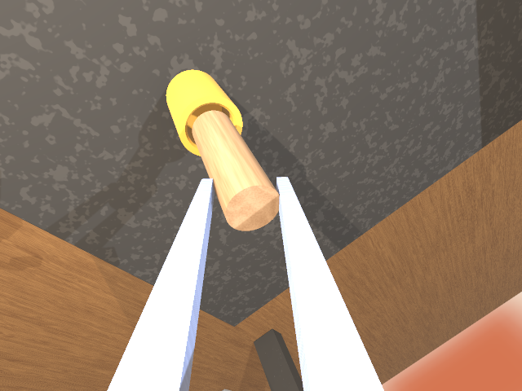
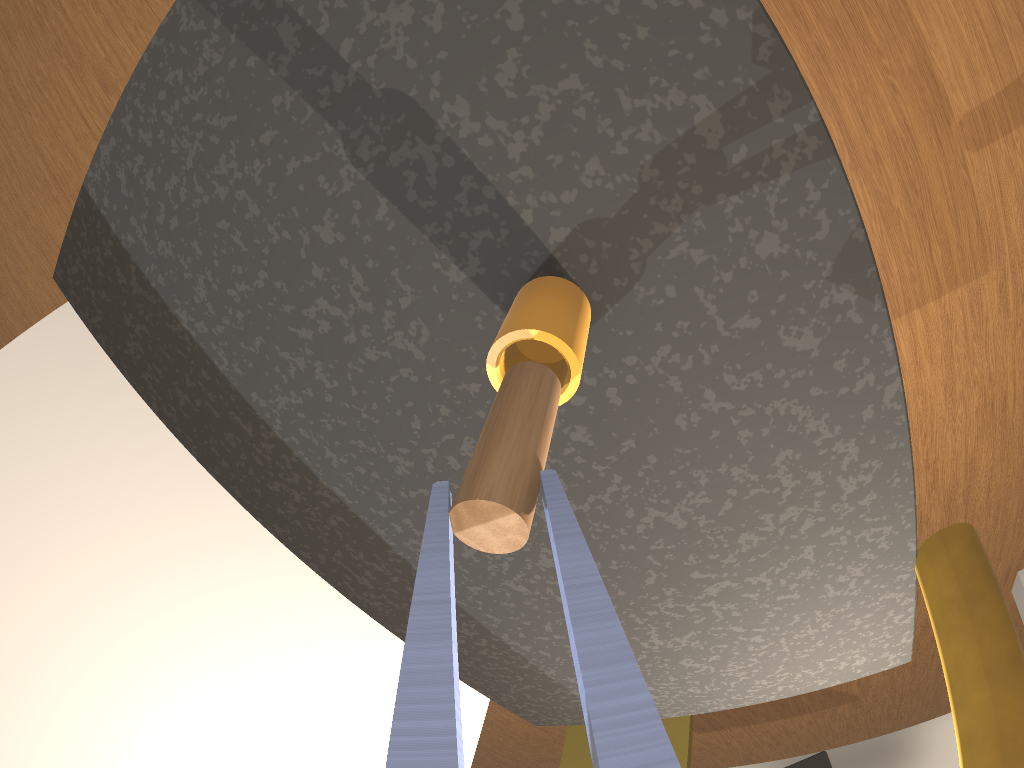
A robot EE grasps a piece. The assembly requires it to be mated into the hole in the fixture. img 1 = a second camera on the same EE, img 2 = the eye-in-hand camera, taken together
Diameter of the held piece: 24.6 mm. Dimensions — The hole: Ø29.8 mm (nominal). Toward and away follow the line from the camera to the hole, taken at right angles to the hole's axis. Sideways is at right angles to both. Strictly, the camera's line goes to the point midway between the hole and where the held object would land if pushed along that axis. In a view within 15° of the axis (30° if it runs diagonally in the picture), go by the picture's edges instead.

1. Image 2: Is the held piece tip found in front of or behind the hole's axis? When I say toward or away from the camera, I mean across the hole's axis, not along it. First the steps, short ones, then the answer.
Image 2: tip at (531, 387), hole at (532, 371)
Image 1: tip at (212, 130), hole at (211, 128)
Let g be the gap along the axis, d the offset away from image 2's camera, and s the offset to the right in image 2
s ≈ 1.5 mm
In image 2 it looks 6.2 mm out along the axis: 0.57 g + 0.82 d - 0.01 s = 6.2
In image 1 it looks 1.3 mm out along the axis: 0.45 g - 0.7 d - 0.56 s = 1.3
Solving: g = 7.9 mm, d = 2.1 mm
So: Behind

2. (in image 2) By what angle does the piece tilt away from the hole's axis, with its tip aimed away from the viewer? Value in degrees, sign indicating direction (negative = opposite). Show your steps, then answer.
If it were straight, the piece would be seen about 37° from end-on
It's seen about 35° from end-on
Its tail end leans 37 - 35 = 2° toward the viewer, so its tip points away from the viewer
So: +2

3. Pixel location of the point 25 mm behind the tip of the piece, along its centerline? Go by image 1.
(223, 150)

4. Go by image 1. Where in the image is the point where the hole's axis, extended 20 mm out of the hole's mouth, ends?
(219, 142)

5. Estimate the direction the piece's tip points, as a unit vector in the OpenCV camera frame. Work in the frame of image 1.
[-0.34, -0.59, 0.73]

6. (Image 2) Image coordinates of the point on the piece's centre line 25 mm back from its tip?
(520, 424)

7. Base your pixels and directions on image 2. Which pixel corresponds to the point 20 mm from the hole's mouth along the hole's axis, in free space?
(523, 399)

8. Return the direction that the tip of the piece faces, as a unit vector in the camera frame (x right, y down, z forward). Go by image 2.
[0.21, -0.54, 0.82]

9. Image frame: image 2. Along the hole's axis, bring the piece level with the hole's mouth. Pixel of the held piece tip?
(535, 376)

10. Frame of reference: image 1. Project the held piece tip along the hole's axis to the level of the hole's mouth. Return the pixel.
(209, 124)

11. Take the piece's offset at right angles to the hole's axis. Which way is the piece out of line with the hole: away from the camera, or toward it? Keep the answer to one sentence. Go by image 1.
It is out of line toward the camera.

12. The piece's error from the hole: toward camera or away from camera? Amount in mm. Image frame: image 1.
Toward camera, 2.6 mm.
